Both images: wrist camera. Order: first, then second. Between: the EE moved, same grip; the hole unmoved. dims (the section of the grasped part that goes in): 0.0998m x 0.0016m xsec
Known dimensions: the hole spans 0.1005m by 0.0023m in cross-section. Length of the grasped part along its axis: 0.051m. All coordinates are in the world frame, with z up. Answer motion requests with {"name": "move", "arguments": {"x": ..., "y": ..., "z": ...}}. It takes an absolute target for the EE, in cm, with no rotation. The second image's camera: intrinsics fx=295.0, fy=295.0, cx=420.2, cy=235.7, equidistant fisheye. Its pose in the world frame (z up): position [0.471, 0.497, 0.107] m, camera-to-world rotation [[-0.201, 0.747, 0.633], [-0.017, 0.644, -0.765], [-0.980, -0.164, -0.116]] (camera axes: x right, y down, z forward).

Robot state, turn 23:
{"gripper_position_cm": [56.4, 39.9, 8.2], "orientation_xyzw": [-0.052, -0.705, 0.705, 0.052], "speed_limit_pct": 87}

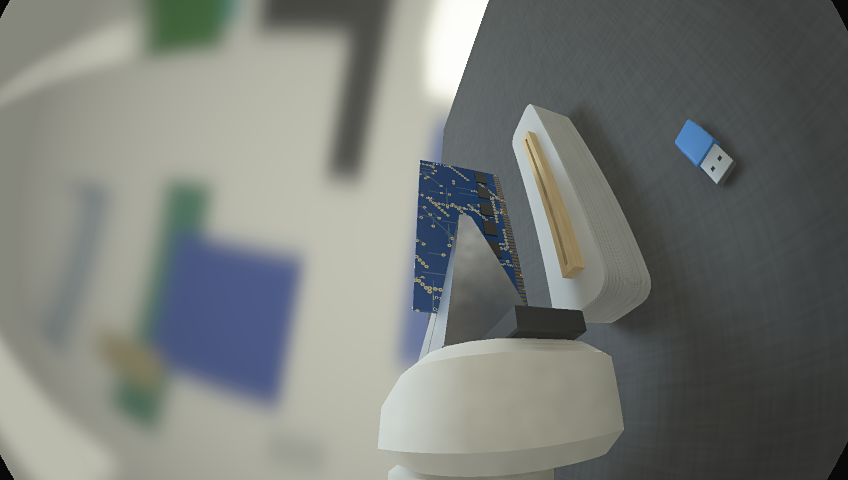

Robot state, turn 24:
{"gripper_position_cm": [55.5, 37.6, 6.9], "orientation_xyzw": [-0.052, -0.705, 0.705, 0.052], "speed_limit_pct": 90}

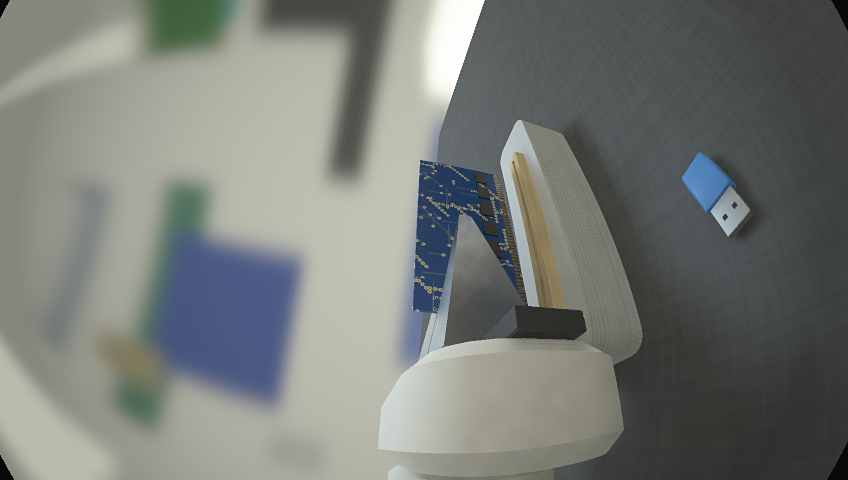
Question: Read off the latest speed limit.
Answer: 90%
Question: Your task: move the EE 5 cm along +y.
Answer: {"name": "move", "arguments": {"x": 55.5, "y": 42.6, "z": 6.9}}
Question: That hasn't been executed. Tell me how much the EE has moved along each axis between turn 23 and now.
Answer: [-0.9, -2.3, -1.3]
